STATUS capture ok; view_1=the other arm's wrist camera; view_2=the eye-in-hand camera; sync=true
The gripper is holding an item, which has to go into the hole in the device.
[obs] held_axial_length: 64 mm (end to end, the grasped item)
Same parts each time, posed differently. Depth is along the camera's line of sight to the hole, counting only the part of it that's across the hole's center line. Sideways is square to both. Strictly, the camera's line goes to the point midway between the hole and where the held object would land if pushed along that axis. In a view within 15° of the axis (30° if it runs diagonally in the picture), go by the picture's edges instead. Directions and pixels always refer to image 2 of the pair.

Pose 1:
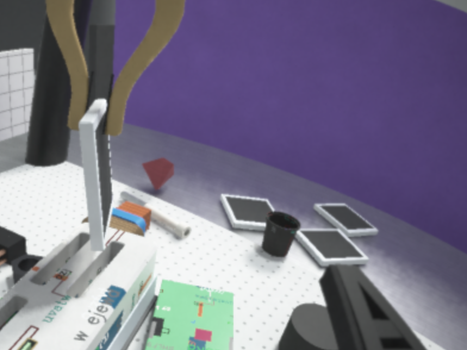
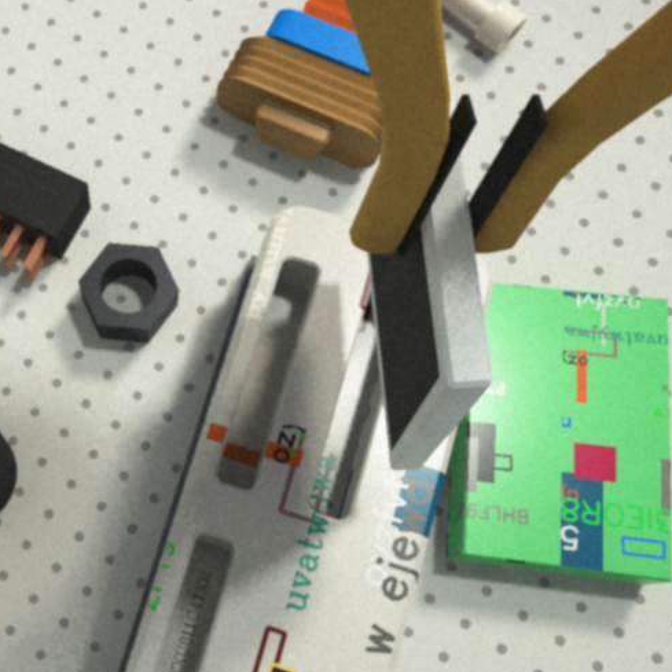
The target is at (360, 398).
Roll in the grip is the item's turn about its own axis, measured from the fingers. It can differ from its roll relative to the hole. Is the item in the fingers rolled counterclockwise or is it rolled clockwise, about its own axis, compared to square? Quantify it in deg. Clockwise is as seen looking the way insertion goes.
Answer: 0°

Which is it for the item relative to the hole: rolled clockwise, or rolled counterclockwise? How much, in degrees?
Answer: 20° counterclockwise

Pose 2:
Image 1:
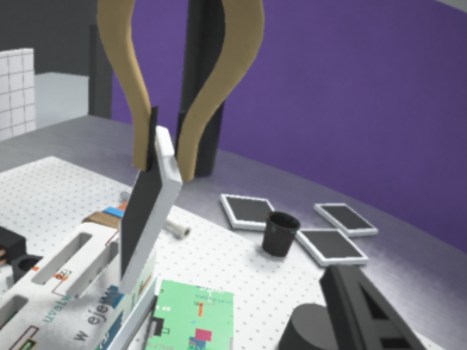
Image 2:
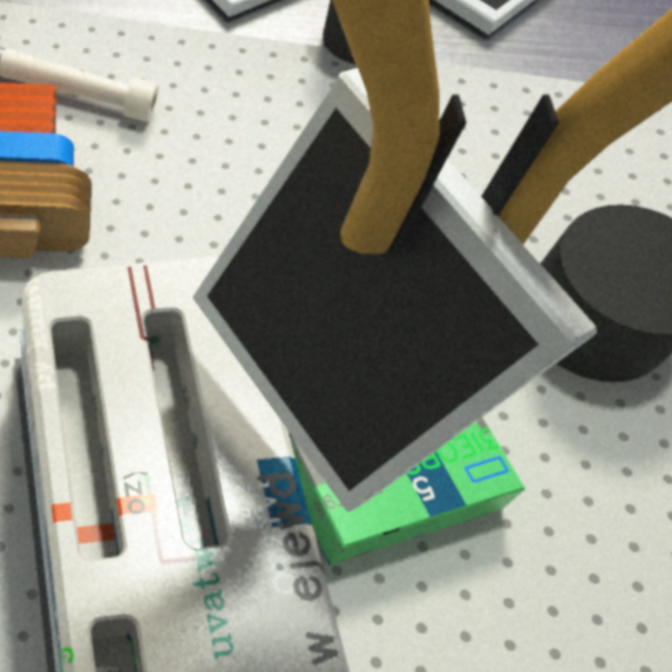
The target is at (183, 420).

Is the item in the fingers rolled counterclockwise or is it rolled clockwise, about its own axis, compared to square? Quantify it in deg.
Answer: 32° counterclockwise

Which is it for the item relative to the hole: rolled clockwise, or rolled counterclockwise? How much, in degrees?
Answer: 25° counterclockwise

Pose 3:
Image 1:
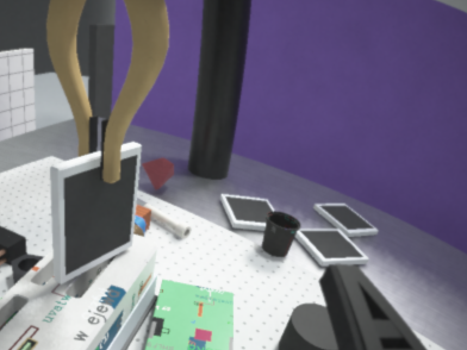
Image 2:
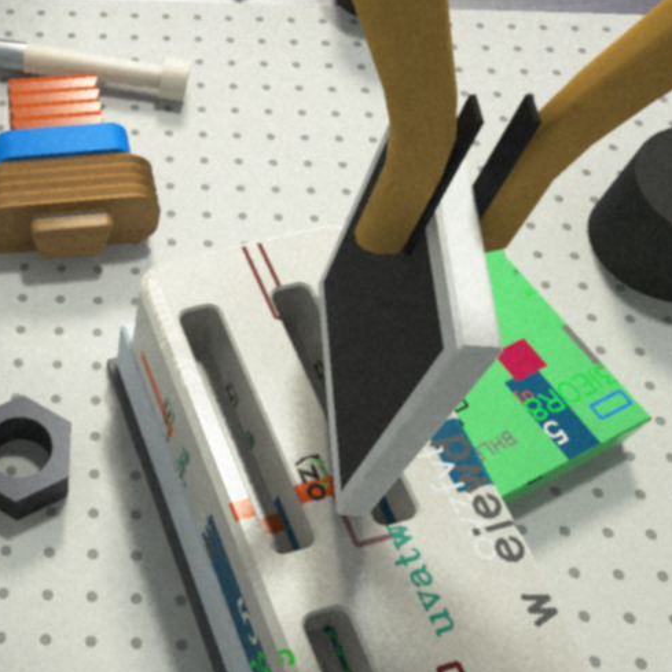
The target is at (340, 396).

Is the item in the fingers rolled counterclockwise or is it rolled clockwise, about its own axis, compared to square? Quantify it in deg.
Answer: 4° clockwise

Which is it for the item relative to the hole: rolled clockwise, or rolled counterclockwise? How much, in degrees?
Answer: 19° clockwise
